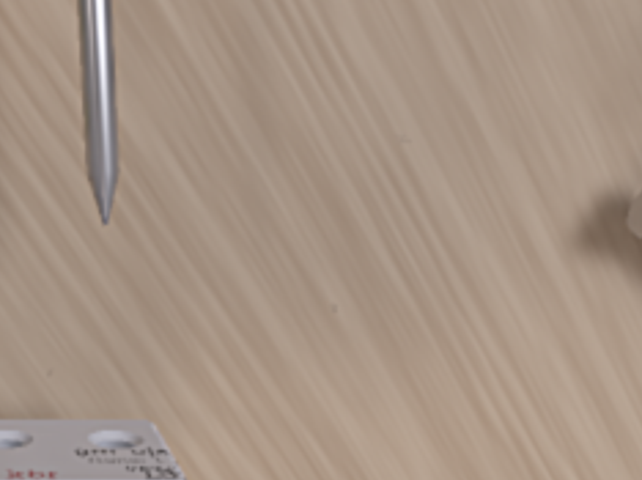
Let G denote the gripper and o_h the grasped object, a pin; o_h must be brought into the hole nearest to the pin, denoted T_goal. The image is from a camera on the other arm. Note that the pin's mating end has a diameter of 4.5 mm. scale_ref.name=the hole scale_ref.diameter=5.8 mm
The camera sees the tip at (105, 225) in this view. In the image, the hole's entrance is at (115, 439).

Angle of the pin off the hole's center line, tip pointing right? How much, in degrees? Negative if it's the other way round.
6
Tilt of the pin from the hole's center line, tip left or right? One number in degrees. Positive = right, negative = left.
6
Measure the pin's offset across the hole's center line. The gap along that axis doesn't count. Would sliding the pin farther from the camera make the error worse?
Yes
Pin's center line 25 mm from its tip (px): (95, 22)
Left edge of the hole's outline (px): (95, 438)
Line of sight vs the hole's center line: 71°
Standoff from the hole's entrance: 2.97 cm
